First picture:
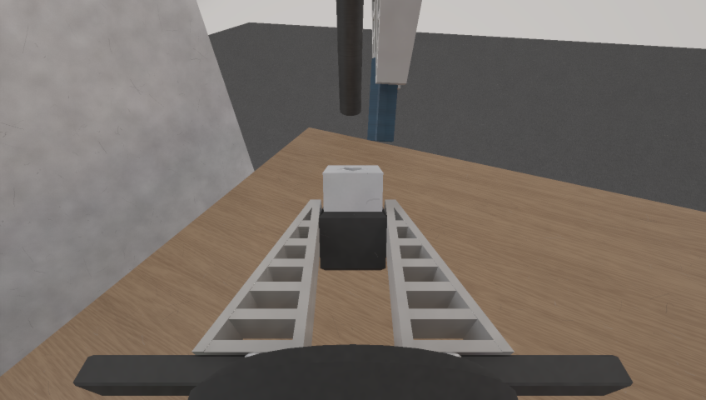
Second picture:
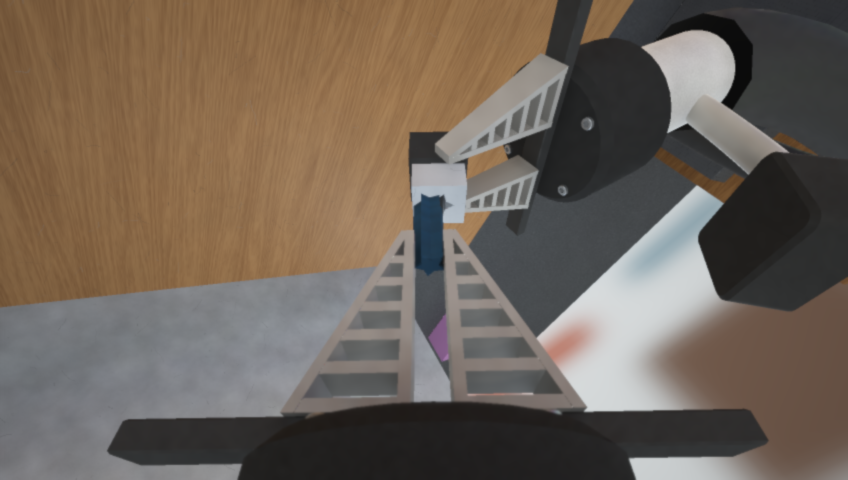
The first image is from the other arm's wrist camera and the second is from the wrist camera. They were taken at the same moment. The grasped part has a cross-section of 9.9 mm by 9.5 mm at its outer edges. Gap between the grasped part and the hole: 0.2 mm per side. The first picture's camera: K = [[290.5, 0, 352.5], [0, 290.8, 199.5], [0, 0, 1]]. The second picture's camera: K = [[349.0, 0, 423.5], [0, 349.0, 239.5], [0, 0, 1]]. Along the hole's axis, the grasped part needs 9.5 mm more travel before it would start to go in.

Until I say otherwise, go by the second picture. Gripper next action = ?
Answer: Swing the grasped part's tail end 3° away from the viewer, pivoting on its leading end. Roll it 26° anticlockwise, as seen from its tail end. Move the grasped part 4 mm to the right and 10 mm away from the viewer. Then push it straight in.

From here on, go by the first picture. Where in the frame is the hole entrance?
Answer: (353, 168)

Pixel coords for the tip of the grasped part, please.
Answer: (381, 141)

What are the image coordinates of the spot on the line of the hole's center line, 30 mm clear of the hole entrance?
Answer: (353, 77)

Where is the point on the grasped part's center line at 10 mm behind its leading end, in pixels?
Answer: (383, 112)

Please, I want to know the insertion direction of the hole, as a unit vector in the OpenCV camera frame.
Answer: [0.00, 0.97, 0.23]

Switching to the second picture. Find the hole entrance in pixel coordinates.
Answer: (438, 205)

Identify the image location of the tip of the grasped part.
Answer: (428, 203)

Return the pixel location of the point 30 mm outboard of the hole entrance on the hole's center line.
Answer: (441, 270)

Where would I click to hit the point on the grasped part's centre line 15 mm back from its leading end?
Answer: (429, 234)

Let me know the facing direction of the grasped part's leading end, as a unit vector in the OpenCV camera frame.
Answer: [-0.01, -0.73, 0.69]

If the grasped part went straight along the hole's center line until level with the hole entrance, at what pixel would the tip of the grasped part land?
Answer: (428, 184)

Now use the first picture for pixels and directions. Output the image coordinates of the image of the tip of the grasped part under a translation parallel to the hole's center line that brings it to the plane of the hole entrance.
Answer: (381, 167)
